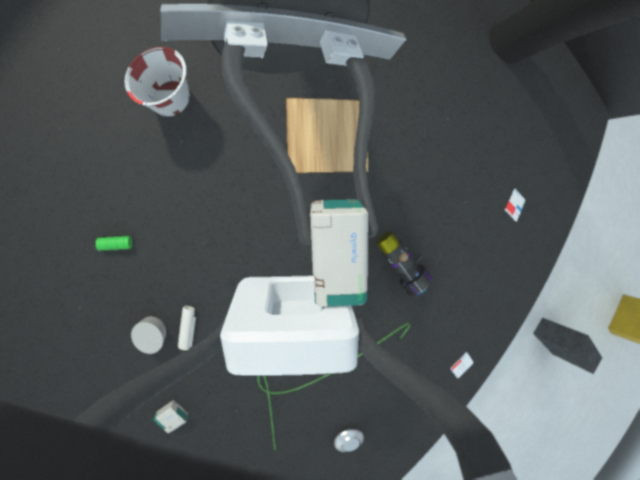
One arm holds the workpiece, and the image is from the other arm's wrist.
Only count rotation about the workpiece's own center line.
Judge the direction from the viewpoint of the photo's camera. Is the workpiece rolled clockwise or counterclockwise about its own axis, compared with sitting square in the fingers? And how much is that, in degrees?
Clockwise, 24°
